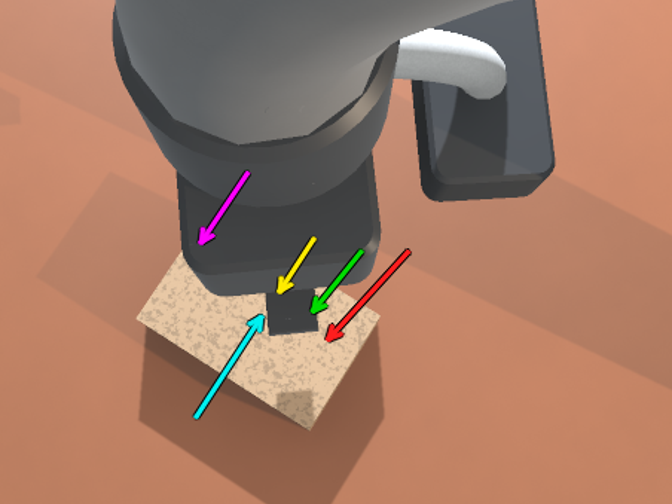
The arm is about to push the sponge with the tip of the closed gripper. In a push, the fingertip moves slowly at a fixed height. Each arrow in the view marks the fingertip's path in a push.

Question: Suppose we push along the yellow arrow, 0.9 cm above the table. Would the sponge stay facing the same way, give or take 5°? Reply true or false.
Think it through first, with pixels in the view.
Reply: The push goes from (313, 239) to (279, 291).
In the view, it goes mostly down.
The center of mass is at (260, 320).
The push's line passes through the center of mass.
Pushing down, through the center of mass, slides it with almost no turn.
Answer: true
